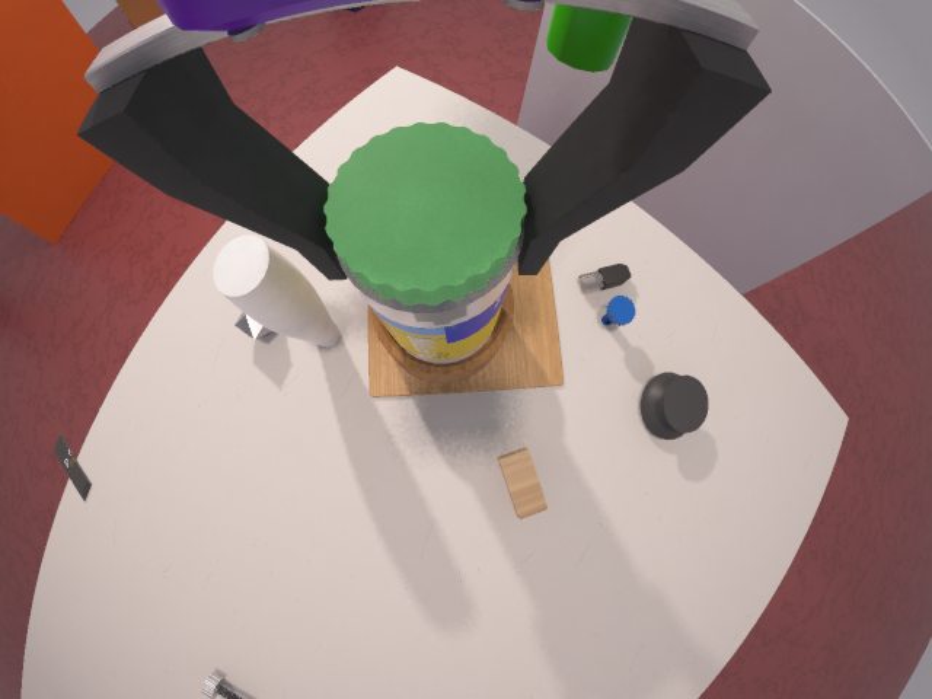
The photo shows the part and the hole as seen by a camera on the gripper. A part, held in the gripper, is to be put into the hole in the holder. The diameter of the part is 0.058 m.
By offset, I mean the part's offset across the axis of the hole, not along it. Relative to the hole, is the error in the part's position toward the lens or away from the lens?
Toward the lens
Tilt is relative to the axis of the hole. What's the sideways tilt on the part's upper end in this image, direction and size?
Left, 2°
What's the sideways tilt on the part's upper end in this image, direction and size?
Left, 2°
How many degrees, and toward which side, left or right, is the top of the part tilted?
2 degrees, left
